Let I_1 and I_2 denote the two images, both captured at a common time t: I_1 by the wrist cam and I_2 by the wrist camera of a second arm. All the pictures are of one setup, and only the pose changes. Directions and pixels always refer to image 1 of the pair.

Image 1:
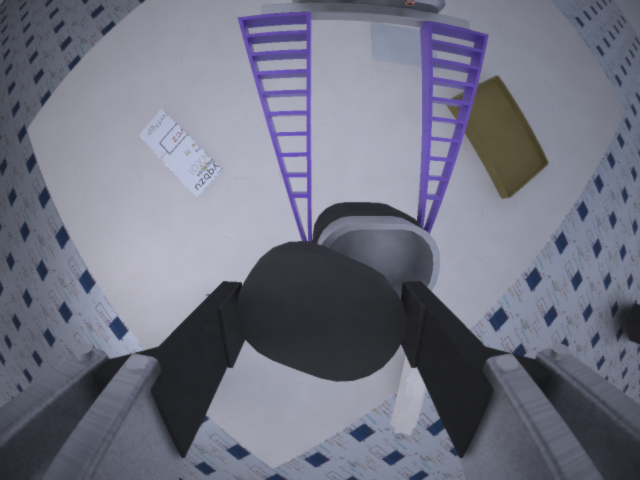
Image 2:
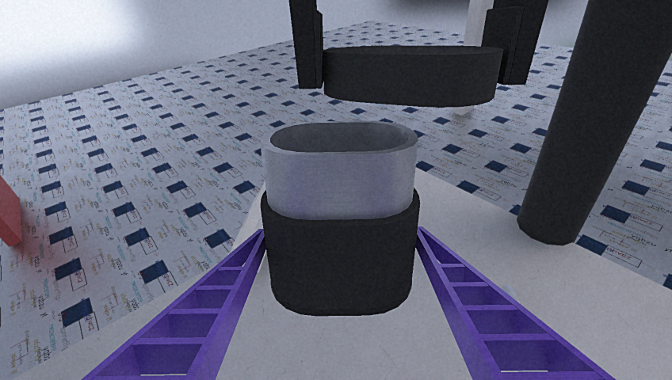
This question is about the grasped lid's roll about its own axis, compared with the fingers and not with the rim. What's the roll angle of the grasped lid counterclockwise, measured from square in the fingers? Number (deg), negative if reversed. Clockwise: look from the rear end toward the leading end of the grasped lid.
-25
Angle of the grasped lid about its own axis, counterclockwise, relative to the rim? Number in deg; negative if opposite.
-25
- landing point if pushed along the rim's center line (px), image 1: [322, 293]
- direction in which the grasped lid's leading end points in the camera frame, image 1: [0.00, -0.22, 0.98]

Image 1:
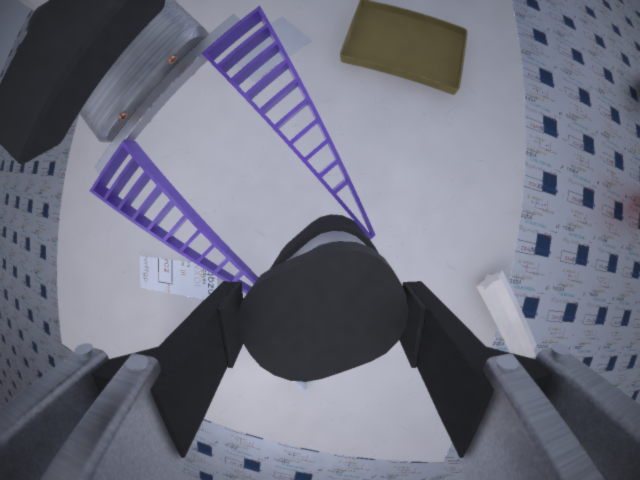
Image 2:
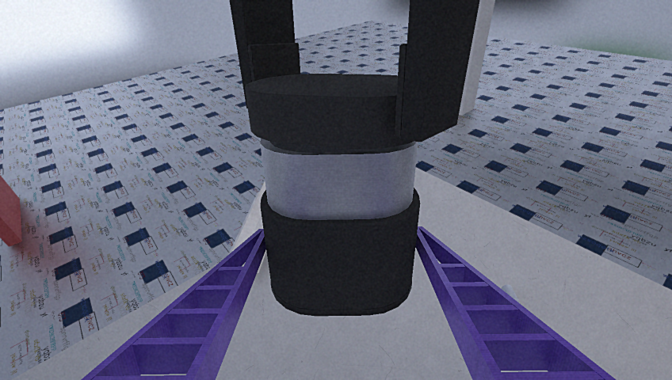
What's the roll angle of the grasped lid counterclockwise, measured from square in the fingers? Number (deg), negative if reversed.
24
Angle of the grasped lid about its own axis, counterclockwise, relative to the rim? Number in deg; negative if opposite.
-17
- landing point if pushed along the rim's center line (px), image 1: [322, 302]
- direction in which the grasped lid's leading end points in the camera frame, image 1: [0.02, -0.20, 0.98]

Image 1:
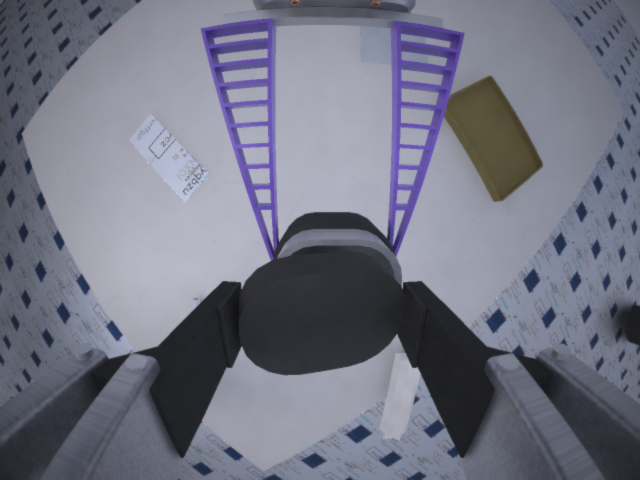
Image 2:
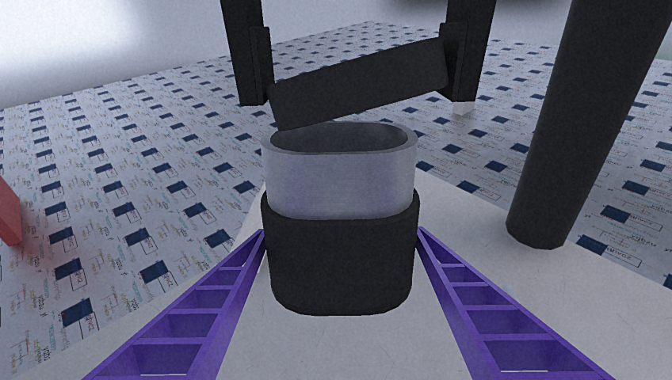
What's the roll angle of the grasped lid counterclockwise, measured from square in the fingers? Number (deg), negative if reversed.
-1
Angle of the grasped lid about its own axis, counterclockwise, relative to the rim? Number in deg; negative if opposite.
0
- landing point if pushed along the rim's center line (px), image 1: [317, 296]
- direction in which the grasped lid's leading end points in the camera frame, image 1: [-0.24, -0.37, 0.90]

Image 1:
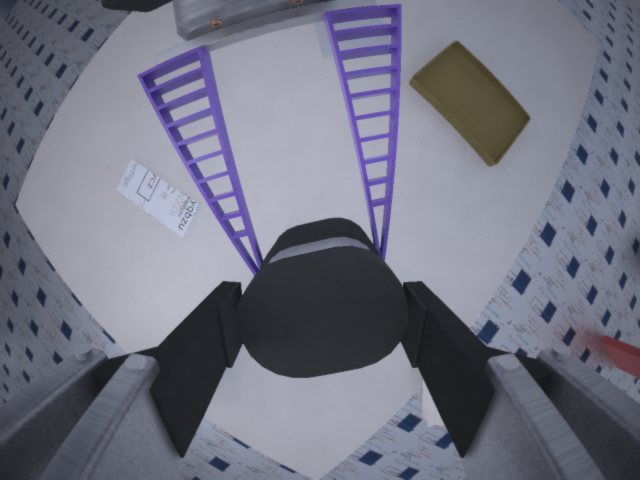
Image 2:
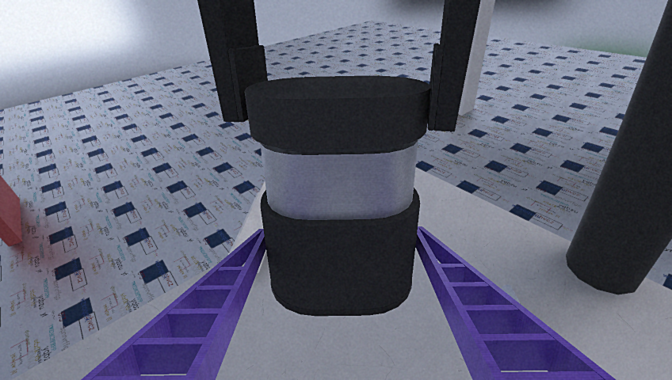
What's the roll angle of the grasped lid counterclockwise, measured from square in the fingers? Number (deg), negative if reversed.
13
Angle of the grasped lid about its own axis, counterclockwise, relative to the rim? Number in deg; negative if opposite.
0
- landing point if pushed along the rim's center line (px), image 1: [322, 303]
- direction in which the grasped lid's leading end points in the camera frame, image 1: [0.00, -0.22, 0.98]

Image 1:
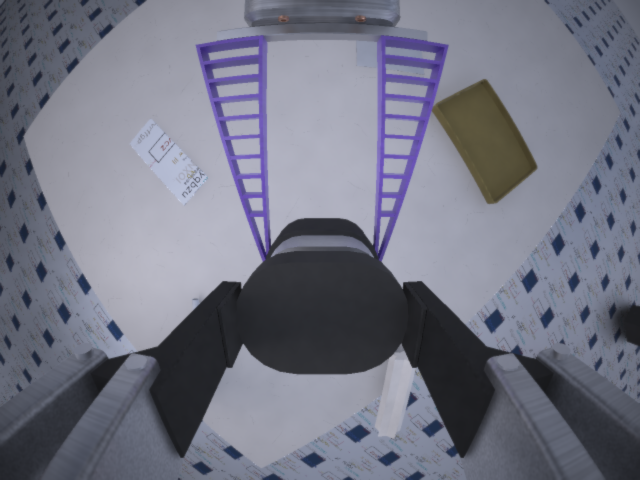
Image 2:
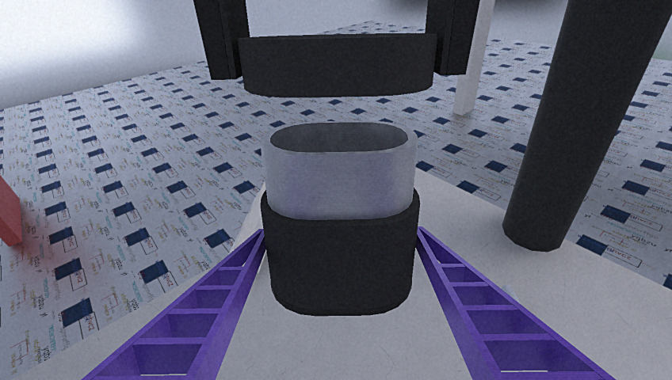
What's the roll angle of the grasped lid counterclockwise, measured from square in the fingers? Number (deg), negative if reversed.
0
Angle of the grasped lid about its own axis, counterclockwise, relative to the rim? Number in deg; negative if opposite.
0
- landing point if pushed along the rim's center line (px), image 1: [322, 289]
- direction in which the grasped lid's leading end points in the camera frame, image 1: [0.00, -0.22, 0.98]

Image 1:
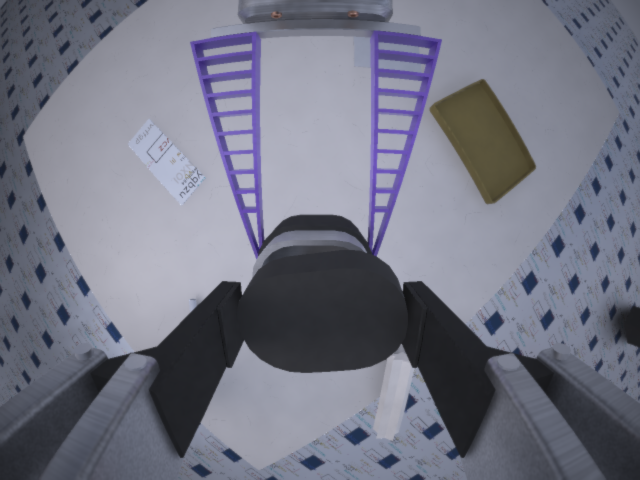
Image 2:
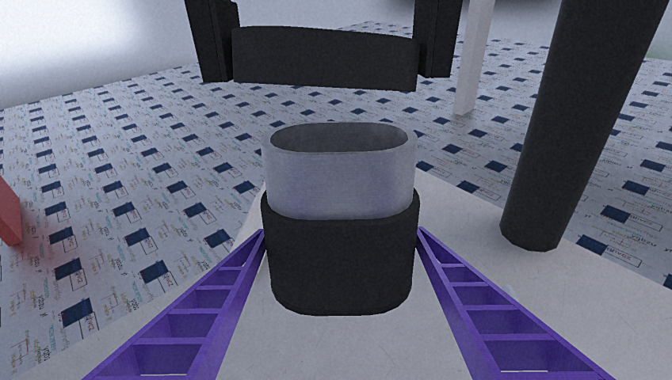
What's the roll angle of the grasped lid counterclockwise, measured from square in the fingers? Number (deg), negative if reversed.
9
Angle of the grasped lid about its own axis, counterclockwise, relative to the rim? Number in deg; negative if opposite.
9
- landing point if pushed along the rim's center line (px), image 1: [323, 289]
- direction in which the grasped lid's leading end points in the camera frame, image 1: [0.07, -0.36, 0.93]
